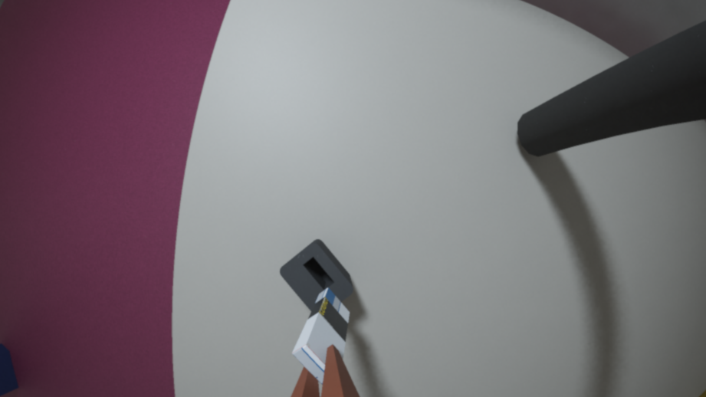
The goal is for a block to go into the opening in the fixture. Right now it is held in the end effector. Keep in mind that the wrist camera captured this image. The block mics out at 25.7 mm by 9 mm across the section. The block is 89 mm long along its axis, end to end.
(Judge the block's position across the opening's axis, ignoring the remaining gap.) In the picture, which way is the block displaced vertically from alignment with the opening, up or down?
Down
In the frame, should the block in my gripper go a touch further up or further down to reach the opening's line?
up
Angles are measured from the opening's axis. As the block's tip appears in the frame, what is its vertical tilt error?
Tip tilted up
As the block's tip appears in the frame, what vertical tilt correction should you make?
Tip tilted down
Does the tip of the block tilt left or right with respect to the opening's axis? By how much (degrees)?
5 degrees right
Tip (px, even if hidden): [334, 303]
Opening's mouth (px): [318, 273]
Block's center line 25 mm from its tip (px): [330, 316]
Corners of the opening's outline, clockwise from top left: [302, 264], [313, 256], [334, 282], [324, 290]
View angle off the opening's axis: 11 degrees
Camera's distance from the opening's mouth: 24.2 cm
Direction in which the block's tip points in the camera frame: [0.14, -0.03, 0.99]
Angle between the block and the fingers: 8 degrees
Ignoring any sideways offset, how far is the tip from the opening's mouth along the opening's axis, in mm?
Unclear when looking along the axis: probably 15 to 40 mm. A look from the side would help.
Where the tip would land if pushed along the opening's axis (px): [334, 296]
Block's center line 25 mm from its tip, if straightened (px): [333, 313]
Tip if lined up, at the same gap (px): [317, 278]
